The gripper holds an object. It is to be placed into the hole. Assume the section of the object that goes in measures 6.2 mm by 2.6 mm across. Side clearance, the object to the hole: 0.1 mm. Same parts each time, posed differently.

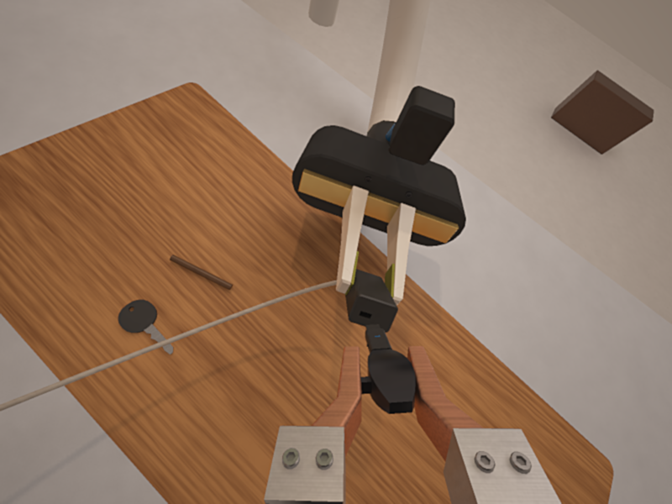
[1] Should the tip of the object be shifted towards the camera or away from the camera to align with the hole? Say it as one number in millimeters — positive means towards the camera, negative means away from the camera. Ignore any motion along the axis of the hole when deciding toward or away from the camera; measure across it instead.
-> -2.5

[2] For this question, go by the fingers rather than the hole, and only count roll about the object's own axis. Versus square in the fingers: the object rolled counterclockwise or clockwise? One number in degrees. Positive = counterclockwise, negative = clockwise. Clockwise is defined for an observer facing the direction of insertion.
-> 0
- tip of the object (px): (372, 327)
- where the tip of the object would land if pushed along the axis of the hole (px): (367, 309)

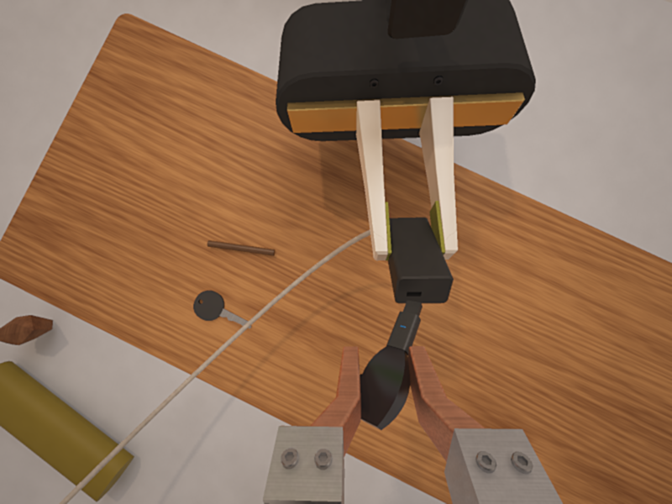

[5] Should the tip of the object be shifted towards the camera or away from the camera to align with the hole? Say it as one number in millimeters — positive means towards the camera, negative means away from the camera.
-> -1.4

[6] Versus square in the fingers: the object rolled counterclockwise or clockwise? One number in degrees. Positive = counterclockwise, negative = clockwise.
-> 27
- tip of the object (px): (414, 302)
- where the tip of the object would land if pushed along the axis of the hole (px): (412, 292)

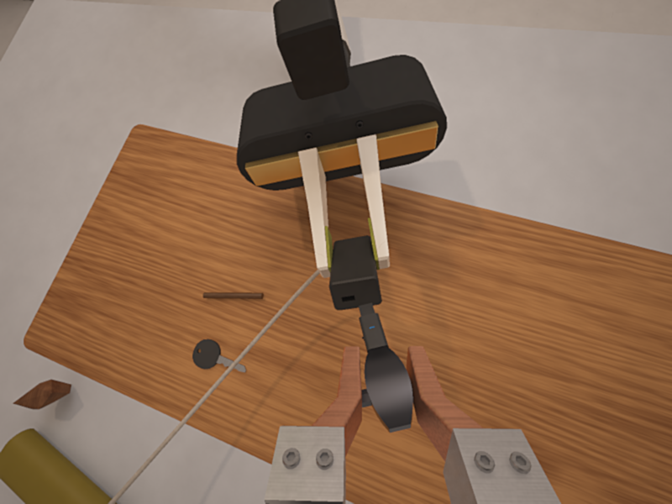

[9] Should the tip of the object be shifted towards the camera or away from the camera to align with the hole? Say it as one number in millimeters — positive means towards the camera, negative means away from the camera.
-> -3.3

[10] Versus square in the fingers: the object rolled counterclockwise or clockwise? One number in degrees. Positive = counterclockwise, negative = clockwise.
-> 8
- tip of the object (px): (365, 306)
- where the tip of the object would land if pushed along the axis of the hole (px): (364, 292)

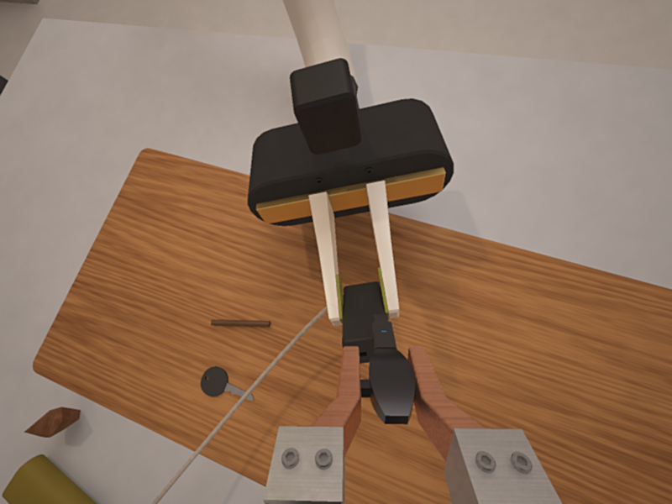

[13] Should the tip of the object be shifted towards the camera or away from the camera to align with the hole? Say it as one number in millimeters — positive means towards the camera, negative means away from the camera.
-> -23.4

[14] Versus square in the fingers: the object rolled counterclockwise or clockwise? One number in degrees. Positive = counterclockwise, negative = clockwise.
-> 0
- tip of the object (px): (380, 316)
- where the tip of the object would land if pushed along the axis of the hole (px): (380, 315)

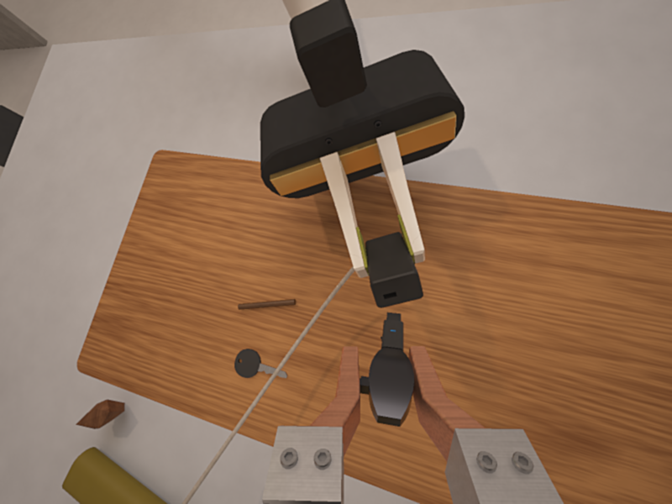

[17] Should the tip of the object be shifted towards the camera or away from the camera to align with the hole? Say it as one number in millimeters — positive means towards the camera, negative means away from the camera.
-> 1.3

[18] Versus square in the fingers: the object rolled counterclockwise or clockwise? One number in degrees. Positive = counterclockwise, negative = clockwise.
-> 0
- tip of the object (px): (393, 315)
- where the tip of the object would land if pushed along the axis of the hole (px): (390, 297)

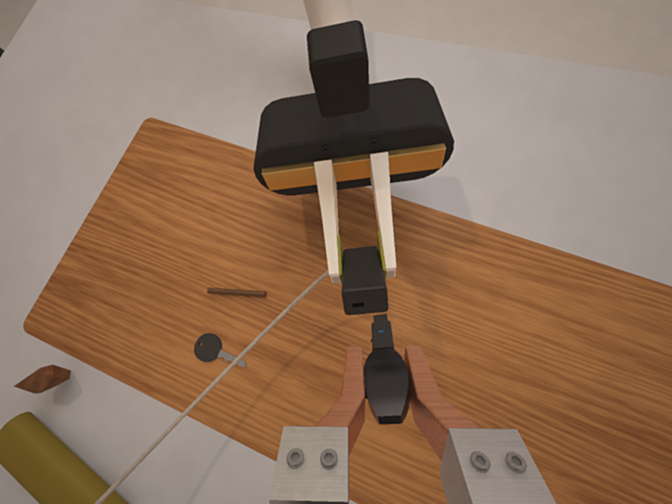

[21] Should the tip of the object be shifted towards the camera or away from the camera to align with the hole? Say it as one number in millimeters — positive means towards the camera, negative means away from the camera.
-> -6.4

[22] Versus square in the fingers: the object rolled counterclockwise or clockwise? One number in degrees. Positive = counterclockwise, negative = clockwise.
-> 9
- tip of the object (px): (380, 316)
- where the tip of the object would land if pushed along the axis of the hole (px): (376, 293)

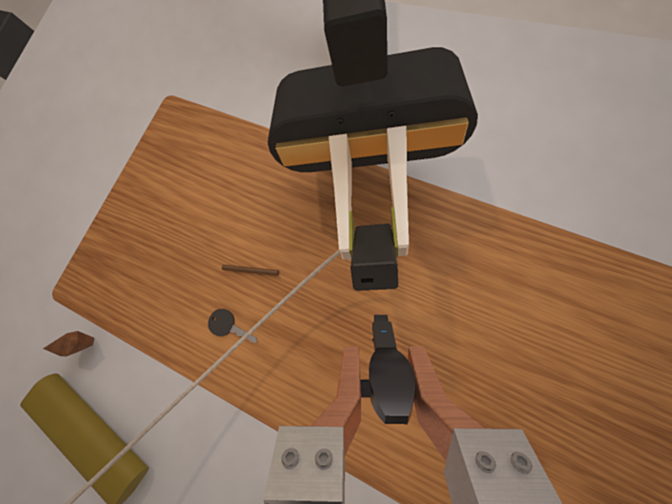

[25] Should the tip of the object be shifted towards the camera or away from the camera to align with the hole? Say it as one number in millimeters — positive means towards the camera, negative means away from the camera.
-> 5.6

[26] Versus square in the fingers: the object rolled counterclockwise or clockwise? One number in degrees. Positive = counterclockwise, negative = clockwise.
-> 0
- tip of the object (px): (380, 316)
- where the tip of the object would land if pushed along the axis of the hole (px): (379, 289)

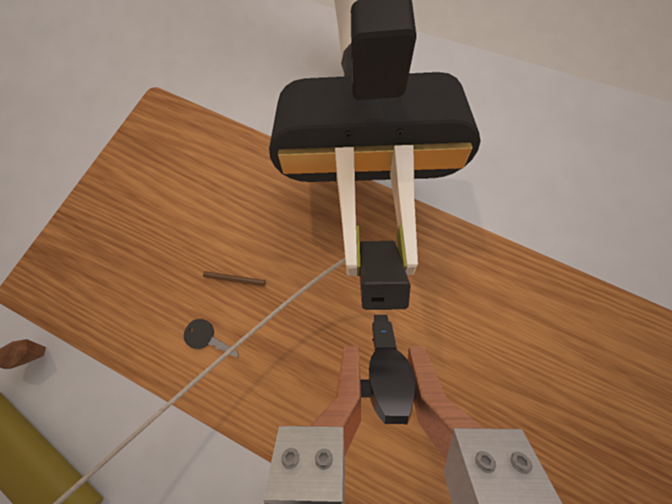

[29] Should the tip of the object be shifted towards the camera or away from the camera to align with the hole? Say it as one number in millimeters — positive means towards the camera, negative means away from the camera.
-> 0.0

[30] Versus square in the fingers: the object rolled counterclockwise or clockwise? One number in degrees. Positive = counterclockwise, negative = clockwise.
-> 0
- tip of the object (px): (380, 316)
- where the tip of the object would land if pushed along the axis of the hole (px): (377, 299)
